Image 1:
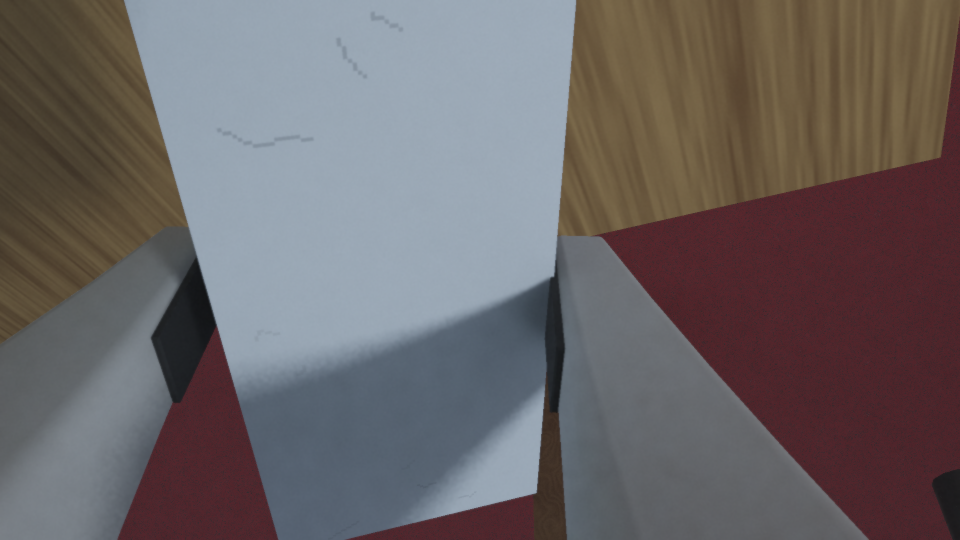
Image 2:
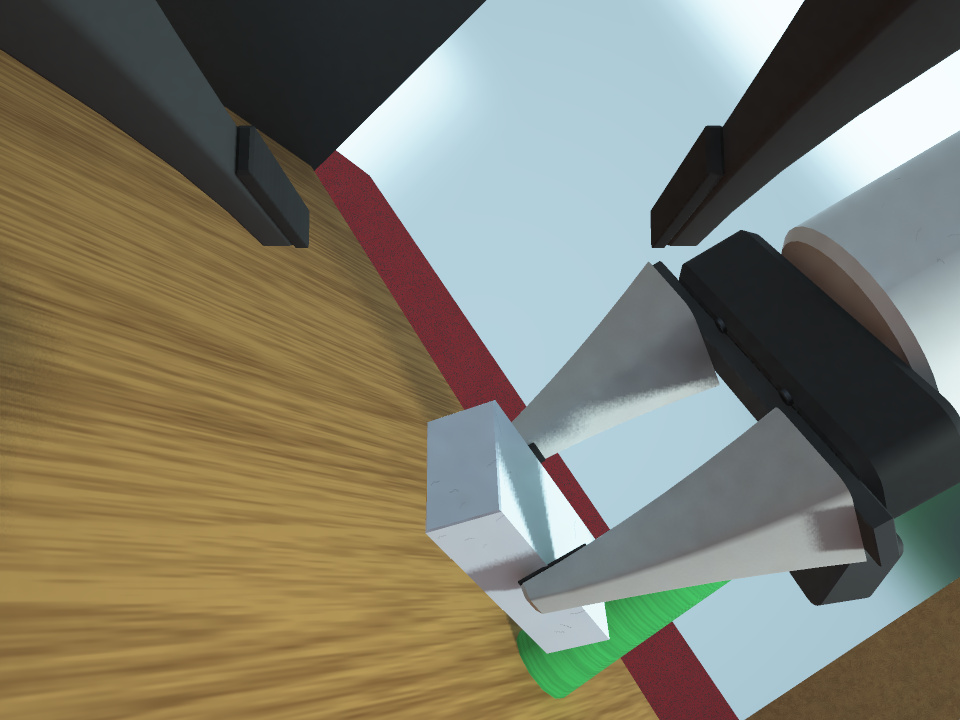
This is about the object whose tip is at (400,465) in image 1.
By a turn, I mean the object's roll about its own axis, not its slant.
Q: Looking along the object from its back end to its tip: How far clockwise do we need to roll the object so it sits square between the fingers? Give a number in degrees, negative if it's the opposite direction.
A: +17
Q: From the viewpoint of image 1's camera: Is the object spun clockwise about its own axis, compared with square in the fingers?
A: No
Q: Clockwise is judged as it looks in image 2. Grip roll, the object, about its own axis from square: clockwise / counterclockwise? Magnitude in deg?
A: Clockwise, 17 degrees
